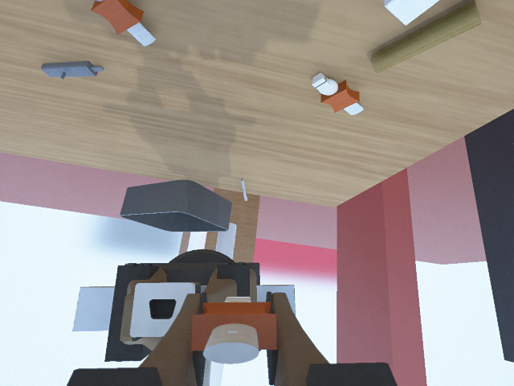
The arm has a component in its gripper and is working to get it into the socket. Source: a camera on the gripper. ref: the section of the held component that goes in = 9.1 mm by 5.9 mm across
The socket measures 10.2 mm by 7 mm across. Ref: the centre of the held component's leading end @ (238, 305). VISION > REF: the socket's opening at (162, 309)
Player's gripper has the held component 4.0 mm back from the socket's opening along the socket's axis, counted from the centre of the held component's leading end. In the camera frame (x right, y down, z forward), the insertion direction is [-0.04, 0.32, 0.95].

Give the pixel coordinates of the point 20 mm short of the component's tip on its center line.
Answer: (236, 318)
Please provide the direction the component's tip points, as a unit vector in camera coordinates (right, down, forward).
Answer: [-0.02, 0.22, 0.98]
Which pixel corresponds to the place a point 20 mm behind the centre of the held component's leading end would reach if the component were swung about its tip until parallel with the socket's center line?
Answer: (237, 310)
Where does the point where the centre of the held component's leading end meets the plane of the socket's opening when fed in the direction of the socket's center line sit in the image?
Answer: (238, 304)
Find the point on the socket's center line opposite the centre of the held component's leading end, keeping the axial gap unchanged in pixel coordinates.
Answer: (159, 310)
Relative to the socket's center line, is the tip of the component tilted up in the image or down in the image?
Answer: Up
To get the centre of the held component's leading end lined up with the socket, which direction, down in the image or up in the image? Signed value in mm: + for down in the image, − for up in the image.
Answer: 2
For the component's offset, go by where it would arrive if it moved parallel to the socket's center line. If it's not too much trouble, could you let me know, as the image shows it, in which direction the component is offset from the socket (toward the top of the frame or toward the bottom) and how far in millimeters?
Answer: Toward the top of the frame, 2 mm
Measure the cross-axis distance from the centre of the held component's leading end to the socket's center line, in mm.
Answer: 29
